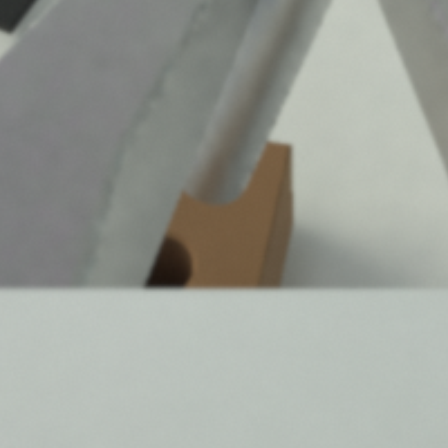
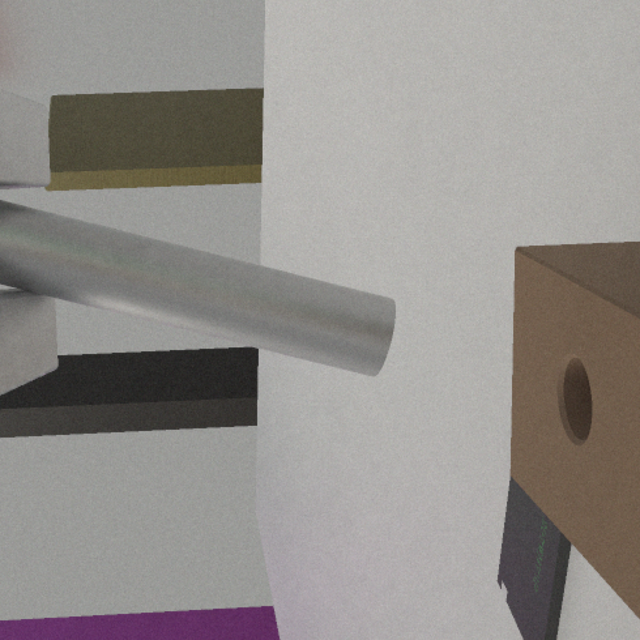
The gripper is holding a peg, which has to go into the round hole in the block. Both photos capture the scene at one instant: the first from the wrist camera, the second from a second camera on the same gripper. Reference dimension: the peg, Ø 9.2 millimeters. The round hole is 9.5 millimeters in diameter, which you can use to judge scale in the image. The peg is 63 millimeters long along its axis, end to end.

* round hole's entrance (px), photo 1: (156, 265)
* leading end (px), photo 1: (211, 171)
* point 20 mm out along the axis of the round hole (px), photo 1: (145, 177)
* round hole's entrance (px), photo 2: (574, 399)
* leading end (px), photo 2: (382, 337)
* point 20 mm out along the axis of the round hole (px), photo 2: (402, 407)
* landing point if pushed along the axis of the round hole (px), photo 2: (574, 329)
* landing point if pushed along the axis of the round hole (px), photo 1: (218, 270)
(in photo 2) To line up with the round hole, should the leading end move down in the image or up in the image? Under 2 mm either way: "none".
down
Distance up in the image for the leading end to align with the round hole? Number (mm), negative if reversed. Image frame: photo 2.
-8
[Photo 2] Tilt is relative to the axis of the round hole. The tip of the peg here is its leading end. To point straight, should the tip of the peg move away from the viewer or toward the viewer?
toward
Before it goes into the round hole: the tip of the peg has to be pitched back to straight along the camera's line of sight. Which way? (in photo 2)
Toward the lens
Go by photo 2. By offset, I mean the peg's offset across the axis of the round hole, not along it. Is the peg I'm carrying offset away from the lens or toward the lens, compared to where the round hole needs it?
It's offset toward the lens.
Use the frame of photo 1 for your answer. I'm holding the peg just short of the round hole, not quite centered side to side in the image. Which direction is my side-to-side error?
Rightward.
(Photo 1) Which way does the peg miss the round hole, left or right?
right
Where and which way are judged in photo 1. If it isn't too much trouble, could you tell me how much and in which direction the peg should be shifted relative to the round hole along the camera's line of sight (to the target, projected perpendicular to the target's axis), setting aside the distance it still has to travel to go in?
2 mm away from the camera
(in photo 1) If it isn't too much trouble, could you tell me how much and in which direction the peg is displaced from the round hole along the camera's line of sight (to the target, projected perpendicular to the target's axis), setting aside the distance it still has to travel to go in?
2 mm toward the camera
